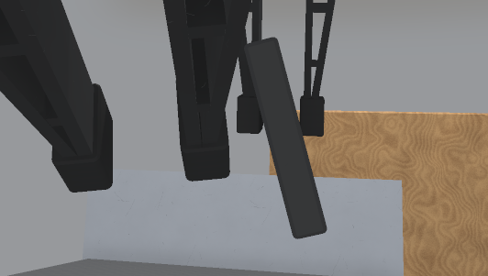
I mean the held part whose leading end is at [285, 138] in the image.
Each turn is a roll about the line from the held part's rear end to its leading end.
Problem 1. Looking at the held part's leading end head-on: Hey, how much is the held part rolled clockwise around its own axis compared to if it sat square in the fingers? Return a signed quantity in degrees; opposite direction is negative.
-16

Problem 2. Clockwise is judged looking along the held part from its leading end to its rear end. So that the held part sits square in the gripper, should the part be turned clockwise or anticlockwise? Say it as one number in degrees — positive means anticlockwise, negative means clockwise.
-16

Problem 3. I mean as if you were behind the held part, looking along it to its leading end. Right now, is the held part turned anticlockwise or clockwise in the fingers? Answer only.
Clockwise
